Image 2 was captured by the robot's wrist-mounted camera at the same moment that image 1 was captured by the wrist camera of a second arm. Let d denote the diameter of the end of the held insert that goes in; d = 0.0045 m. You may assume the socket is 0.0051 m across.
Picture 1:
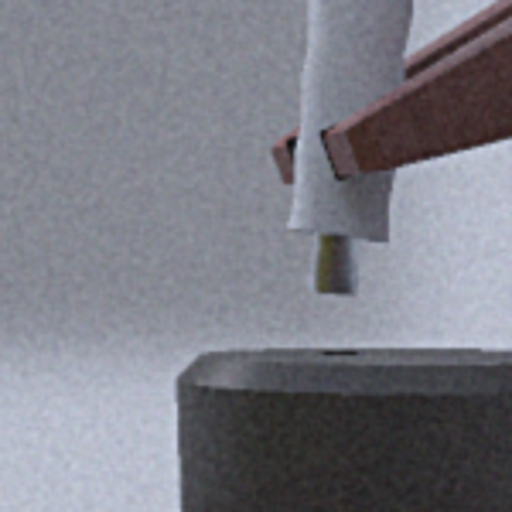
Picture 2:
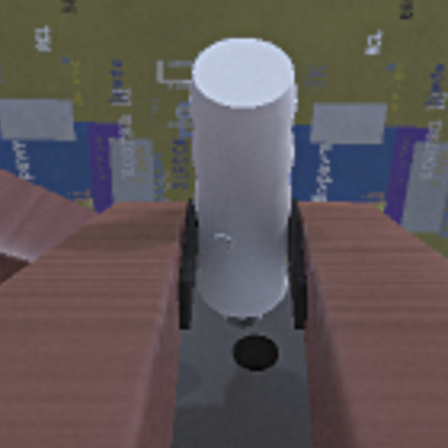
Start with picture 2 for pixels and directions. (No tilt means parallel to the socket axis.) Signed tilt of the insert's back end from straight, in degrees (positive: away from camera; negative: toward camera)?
-6°
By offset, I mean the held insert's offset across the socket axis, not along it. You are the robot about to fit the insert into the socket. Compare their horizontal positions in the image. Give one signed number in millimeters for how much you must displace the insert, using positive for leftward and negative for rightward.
-2 mm
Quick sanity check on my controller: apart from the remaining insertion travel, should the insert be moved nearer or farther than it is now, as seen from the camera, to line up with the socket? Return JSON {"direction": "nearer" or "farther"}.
{"direction": "nearer"}
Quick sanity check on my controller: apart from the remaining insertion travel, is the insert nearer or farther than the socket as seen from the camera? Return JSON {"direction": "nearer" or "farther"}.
{"direction": "farther"}
